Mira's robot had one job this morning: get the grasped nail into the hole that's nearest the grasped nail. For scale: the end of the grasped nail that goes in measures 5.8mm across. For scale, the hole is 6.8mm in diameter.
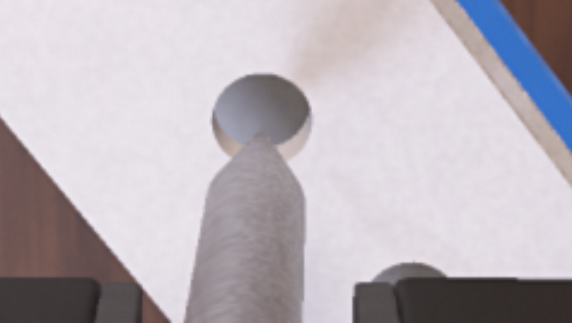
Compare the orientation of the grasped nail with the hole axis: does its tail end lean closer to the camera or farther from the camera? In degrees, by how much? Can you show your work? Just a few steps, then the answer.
If it were straight, the grasped nail would be seen about 25° from end-on
It's seen about 25° from end-on
Its tail end leans 25 - 25 = 0°
So: 0°
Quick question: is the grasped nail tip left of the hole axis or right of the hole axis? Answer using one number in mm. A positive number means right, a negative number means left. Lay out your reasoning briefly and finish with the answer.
Tip at (262,137), hole at (262,120)
Gap along the axis ≈ 3.4 mm
Pushed straight in, it lands at (261,115)
Its miss has a component of 0.3 px left
Scale that way ≈ 14.92 px/mm
Offset = 0.3 / 14.92 = 0.0 mm
So: 0.0
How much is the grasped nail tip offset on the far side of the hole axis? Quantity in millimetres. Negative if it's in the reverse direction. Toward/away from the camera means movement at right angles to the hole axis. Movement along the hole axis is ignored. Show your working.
Tip at (262,137), hole at (262,120)
Gap along the axis ≈ 3.4 mm
Pushed straight in, it lands at (261,115)
Its miss has a component of 5.3 px closer to the camera
Scale that way ≈ 14.05 px/mm
Offset = 5.3 / 14.05 = 0.4 mm
So: -0.4
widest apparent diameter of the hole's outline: 101 px
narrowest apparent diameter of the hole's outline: 94 px
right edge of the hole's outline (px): (312,119)
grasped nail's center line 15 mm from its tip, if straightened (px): (264,262)
